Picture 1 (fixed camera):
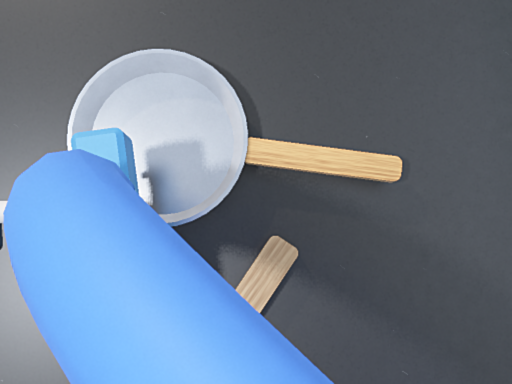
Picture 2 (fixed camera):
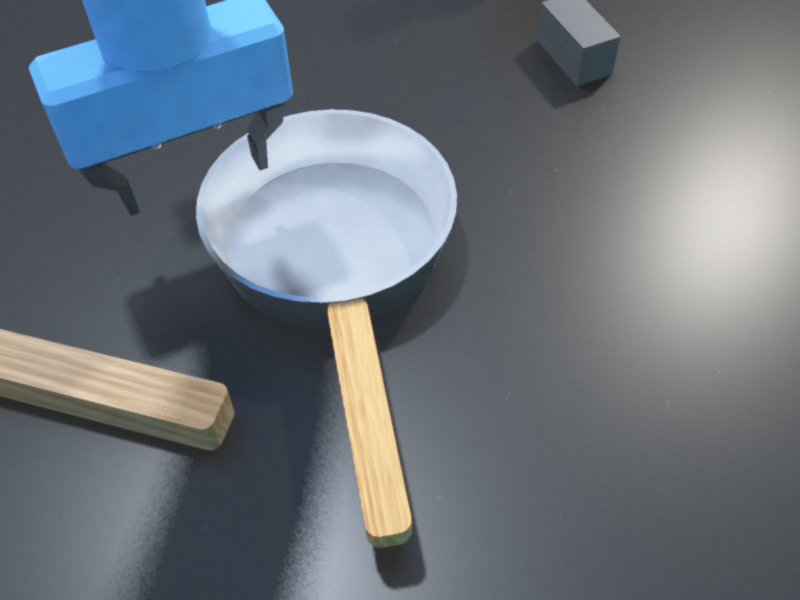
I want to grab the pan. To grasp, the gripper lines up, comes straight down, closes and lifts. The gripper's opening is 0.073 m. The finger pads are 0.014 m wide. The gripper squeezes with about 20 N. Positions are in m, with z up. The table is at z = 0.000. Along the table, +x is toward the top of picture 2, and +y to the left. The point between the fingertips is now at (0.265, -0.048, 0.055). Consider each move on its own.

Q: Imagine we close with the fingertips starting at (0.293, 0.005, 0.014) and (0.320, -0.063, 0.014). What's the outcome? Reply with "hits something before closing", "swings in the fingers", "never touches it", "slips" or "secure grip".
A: hits something before closing

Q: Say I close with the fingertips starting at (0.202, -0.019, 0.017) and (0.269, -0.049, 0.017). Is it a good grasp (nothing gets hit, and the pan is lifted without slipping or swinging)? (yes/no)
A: no

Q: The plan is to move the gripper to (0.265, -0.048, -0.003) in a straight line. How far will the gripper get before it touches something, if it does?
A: About 0.052 m
